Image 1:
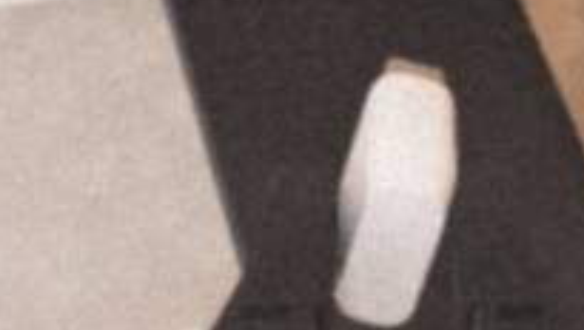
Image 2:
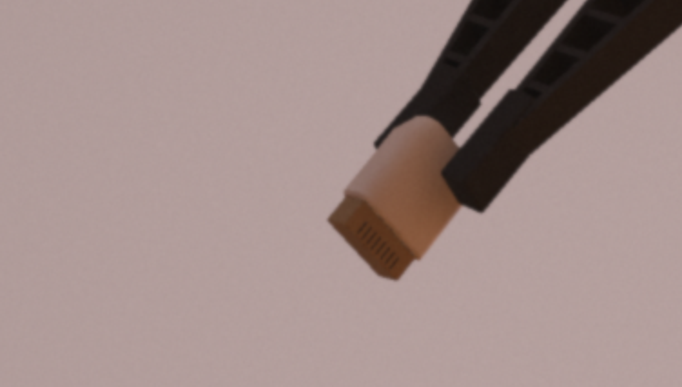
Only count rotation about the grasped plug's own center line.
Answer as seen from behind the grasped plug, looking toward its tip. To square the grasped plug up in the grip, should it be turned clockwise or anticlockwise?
Anticlockwise
